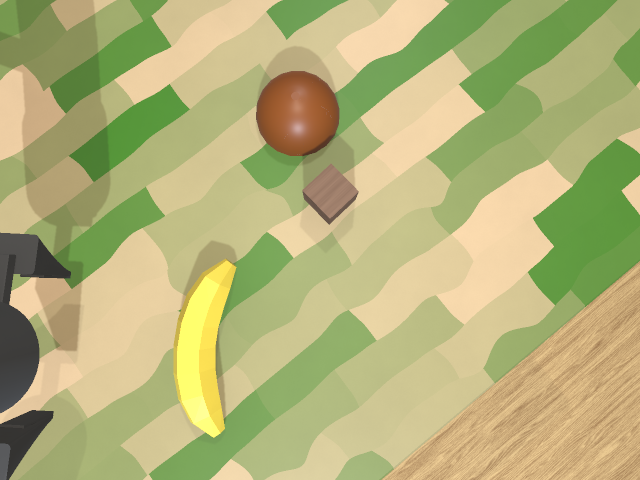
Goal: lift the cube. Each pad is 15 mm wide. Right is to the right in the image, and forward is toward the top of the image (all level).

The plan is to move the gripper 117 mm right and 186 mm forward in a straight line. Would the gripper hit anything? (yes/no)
no
